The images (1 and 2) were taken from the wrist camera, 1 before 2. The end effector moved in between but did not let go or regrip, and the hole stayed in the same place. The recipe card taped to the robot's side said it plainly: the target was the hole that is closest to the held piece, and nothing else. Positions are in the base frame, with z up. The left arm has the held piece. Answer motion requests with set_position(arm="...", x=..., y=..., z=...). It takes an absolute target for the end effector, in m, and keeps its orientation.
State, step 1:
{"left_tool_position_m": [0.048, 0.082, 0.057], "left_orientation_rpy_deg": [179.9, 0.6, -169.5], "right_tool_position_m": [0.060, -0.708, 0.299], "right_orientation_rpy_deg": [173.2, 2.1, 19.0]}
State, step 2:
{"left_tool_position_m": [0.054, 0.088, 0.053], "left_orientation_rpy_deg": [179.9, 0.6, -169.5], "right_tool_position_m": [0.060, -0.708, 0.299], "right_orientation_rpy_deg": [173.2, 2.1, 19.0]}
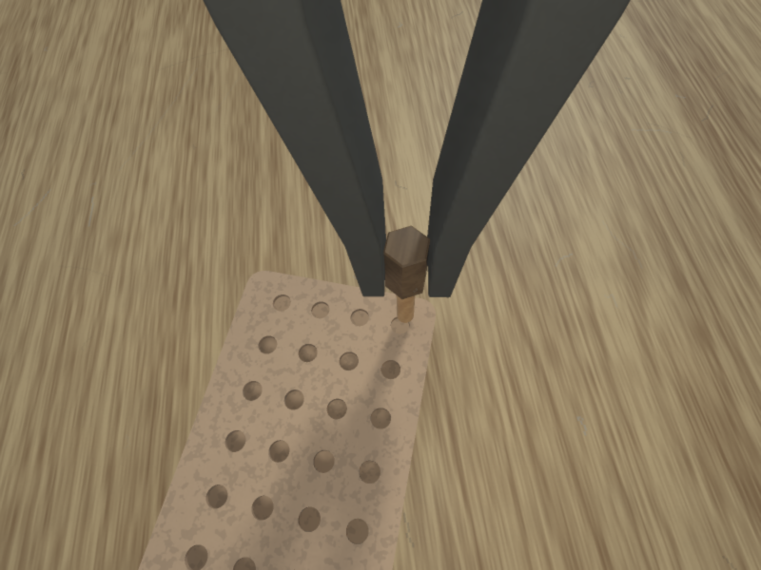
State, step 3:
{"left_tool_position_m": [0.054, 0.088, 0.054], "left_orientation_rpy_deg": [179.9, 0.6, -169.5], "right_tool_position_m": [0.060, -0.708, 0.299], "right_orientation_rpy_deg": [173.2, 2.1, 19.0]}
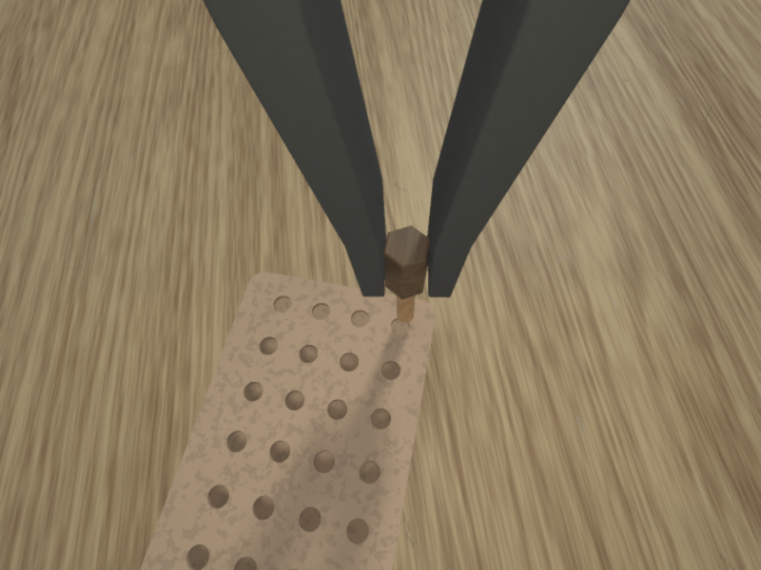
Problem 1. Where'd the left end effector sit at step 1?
[0.048, 0.082, 0.057]
